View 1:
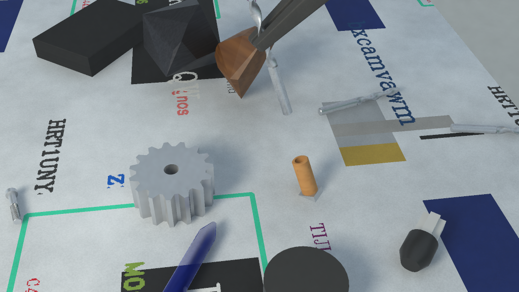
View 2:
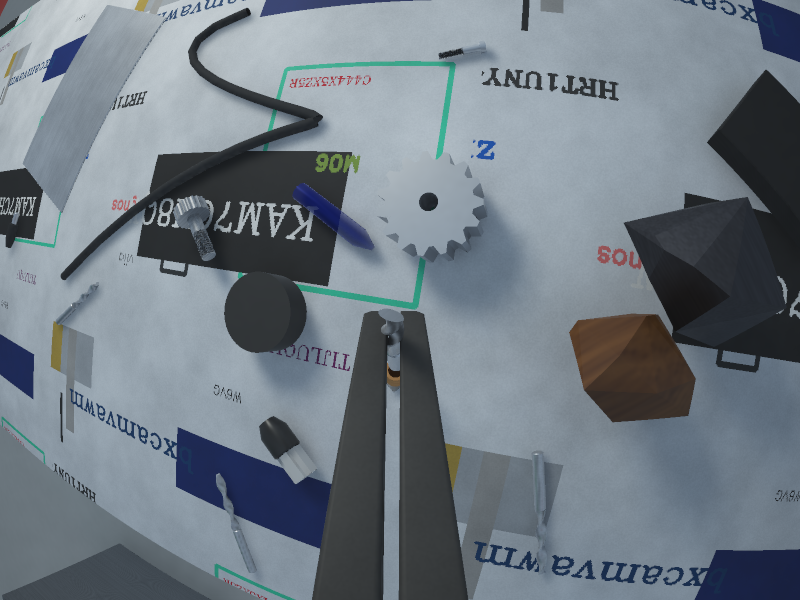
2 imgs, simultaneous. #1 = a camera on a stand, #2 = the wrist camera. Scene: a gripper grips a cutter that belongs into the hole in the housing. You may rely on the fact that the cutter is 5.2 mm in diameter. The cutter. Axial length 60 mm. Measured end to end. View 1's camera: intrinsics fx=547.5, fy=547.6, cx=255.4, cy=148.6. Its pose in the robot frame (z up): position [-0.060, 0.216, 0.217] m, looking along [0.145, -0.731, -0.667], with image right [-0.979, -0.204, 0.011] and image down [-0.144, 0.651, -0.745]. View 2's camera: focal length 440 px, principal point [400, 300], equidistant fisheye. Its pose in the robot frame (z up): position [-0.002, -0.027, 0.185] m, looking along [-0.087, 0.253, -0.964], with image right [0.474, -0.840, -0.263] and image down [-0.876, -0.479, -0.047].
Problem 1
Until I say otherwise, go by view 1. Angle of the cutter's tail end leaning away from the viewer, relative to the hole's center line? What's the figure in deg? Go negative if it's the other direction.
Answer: -2
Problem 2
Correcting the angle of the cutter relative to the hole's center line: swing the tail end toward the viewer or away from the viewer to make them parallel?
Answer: away
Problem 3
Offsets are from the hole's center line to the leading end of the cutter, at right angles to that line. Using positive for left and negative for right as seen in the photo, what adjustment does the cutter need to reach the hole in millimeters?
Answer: +2 mm
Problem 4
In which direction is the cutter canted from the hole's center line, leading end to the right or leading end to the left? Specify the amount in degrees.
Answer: 0°
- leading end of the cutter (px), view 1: [287, 113]
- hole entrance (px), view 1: [299, 159]
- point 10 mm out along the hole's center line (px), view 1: [294, 144]
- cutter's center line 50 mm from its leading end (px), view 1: [258, 21]
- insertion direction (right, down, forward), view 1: [0.30, 0.82, 0.48]
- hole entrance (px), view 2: [395, 370]
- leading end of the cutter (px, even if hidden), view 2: [396, 363]
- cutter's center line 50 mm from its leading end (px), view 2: [392, 327]
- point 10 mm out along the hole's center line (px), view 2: [395, 366]
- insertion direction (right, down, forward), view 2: [-0.02, 0.29, 0.96]
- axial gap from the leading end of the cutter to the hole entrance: 28 mm
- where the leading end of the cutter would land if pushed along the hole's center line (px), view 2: [395, 374]
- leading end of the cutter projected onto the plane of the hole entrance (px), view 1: [302, 158]
